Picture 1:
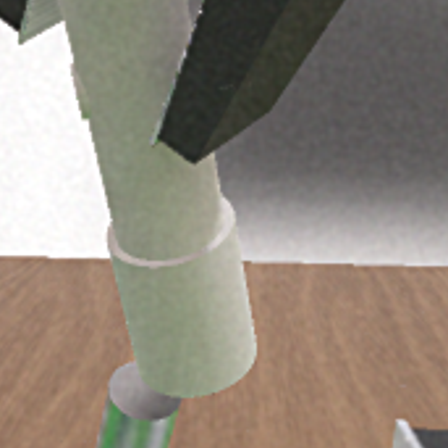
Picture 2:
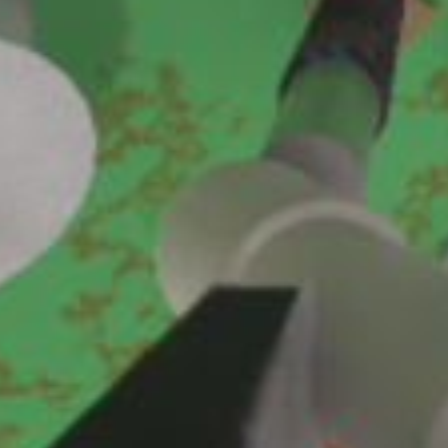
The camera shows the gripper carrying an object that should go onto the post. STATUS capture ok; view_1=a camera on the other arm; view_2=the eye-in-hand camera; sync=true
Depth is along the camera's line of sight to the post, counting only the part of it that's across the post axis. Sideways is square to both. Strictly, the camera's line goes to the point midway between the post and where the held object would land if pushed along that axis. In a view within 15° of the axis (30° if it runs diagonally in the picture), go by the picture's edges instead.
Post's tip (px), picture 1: (145, 390)
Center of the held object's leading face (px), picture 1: (196, 357)
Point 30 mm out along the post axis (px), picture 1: (177, 260)
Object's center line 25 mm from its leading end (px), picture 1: (169, 224)
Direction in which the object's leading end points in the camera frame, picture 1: [0.25, 0.70, 0.67]
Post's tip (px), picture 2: (307, 190)
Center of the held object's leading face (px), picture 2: (248, 251)
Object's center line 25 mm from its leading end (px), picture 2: (325, 308)
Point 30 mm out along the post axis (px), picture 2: (281, 274)
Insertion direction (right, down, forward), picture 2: [-0.07, -0.32, 0.94]
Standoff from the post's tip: 10 mm
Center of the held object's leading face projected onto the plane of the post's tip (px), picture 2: (257, 226)
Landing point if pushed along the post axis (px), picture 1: (185, 395)
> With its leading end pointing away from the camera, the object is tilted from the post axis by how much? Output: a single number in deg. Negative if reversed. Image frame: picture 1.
-6
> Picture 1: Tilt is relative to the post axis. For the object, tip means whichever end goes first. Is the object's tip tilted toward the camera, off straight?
Yes.
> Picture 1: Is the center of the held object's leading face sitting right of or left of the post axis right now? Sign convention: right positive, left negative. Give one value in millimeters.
6
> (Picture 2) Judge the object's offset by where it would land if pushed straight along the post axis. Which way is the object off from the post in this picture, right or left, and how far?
Left, 4 mm
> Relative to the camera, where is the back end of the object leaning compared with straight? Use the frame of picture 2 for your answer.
Toward the camera
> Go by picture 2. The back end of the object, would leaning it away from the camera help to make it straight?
Yes
